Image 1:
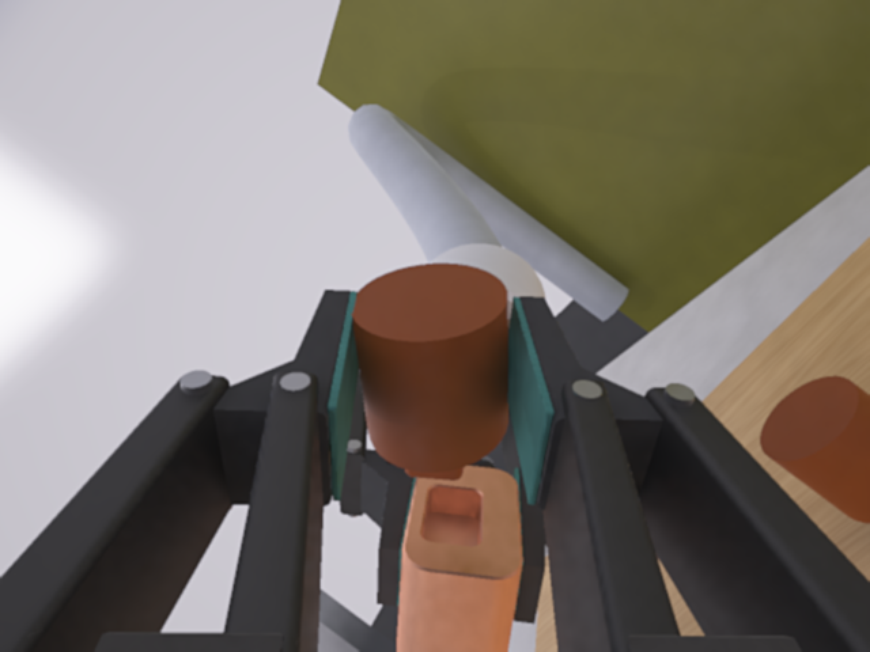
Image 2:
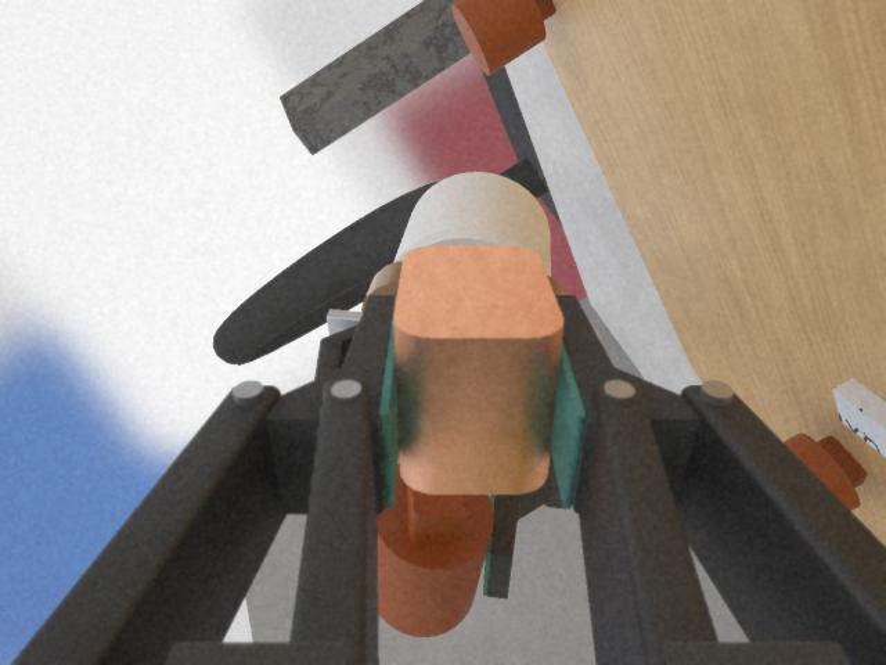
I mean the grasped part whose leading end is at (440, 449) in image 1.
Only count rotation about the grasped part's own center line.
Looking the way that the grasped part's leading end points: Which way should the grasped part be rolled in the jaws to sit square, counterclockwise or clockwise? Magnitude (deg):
counterclockwise, 12°
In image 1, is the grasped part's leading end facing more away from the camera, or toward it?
away
